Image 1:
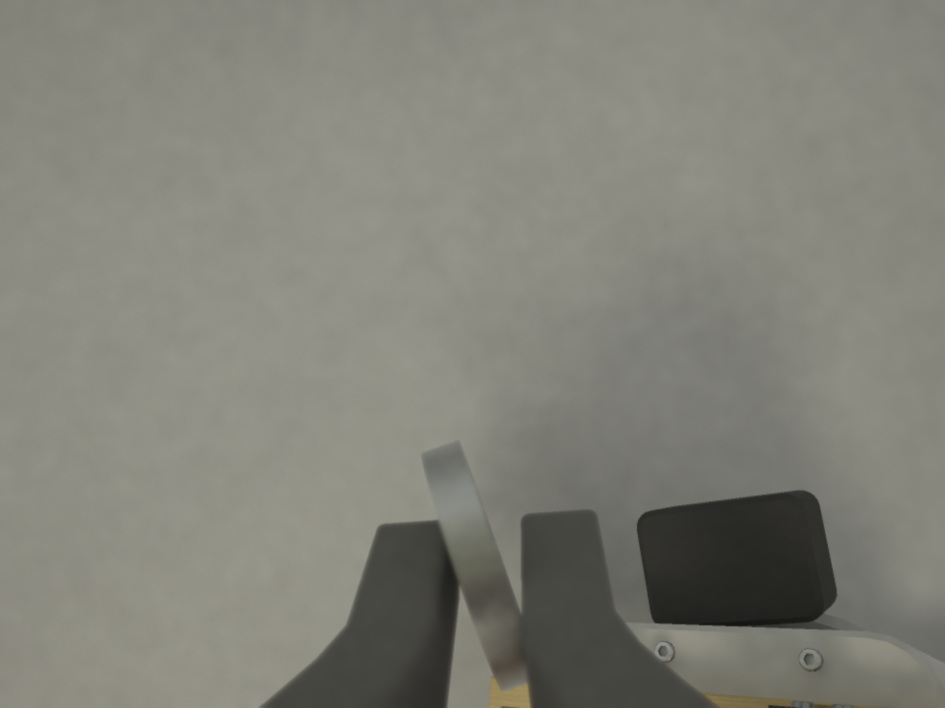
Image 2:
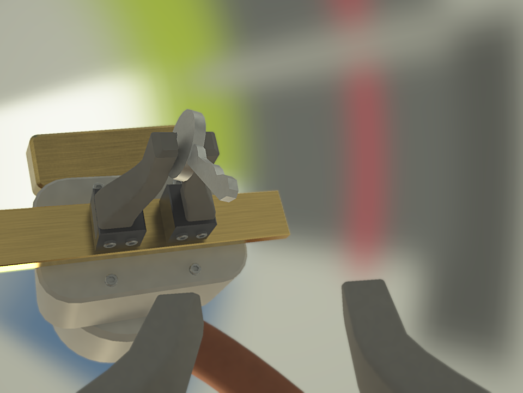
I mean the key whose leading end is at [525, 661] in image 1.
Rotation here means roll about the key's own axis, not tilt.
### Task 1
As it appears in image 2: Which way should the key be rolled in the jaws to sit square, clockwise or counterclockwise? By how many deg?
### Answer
16° counterclockwise
